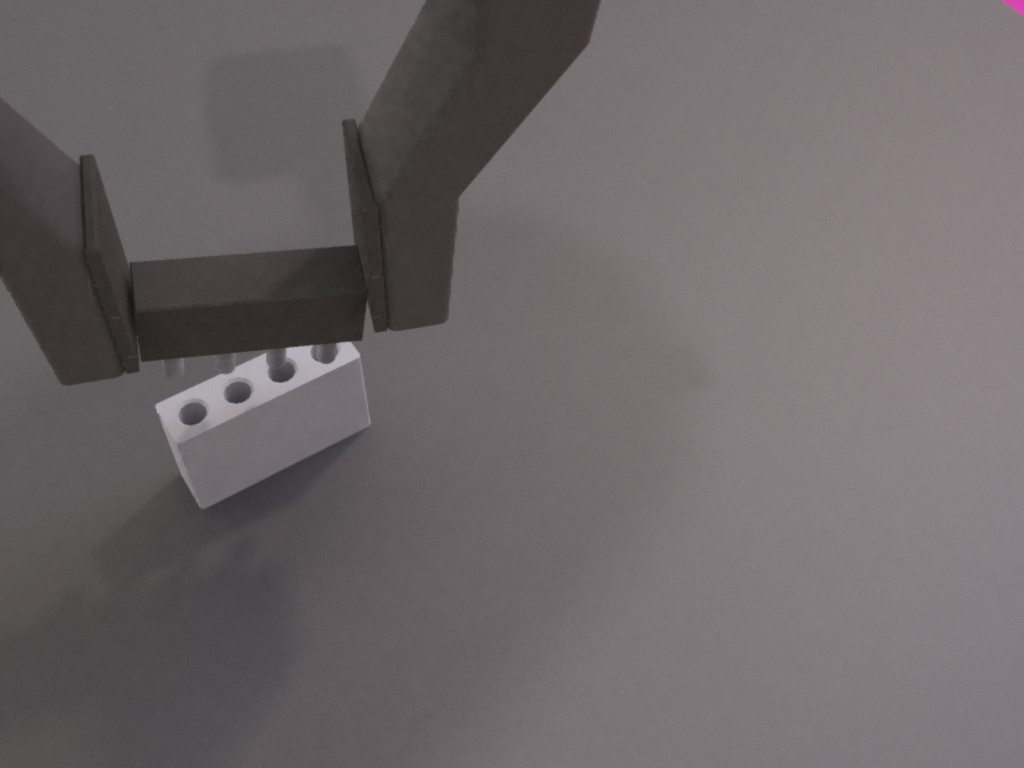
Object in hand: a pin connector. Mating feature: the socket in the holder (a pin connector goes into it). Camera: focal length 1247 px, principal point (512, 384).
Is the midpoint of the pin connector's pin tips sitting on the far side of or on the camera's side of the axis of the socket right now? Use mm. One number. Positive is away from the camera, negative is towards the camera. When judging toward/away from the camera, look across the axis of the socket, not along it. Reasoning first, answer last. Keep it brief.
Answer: Bottom at (251, 363), socket at (259, 380)
Gap along the axis ≈ 7.3 mm
Pushed straight in, it lands at (258, 390)
Its miss has a component of 10.1 px towards the camera
Scale that way ≈ 4.74 px/mm
Offset = 10.1 / 4.74 = 2.1 mm
=> -2.1
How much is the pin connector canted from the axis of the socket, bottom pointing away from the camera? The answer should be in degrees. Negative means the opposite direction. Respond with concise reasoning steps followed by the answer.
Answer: If it were straight, the pin connector would be seen about 40° from end-on
It's seen about 33° from end-on
Its upper end leans 40 - 33 = 7° towards the camera, so its bottom points away from the camera
=> 7
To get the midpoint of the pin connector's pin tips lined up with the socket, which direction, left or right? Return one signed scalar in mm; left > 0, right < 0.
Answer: -0.6
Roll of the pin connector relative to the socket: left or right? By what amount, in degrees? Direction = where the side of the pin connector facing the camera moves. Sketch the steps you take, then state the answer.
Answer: Across its bottom, its midline runs from (164, 372) to (334, 355)
Matched to the socket, that would run from (171, 395) to (325, 333)
So it's rolled about 19° left
=> Left, 19°
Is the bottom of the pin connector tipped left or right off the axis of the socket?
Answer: Left
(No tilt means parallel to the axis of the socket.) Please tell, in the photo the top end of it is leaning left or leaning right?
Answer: right
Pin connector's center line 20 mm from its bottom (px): (250, 288)
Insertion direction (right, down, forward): [0.00, 0.61, 0.80]
